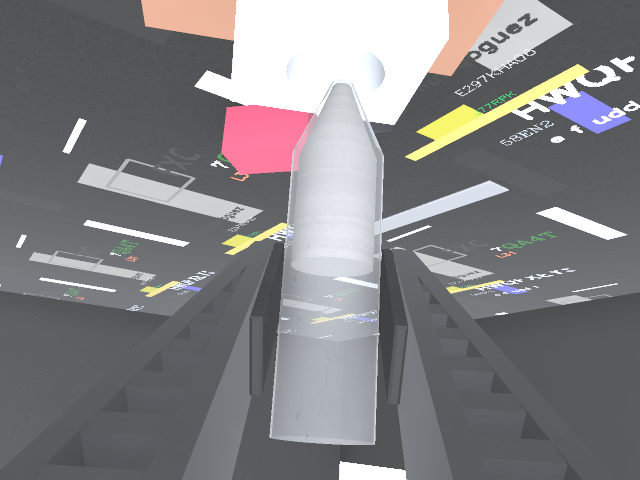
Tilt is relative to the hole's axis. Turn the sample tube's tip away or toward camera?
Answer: away
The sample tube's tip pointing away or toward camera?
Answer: toward
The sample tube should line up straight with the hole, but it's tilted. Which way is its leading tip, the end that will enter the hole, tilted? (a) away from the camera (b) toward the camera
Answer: b
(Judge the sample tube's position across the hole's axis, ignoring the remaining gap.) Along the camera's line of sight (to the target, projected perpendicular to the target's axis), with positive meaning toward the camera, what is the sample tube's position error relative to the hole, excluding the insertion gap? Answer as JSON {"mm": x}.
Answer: {"mm": 3}
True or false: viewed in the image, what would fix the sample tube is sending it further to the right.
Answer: False
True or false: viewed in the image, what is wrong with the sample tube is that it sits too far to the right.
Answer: True
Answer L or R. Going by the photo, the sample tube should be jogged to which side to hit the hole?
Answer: L
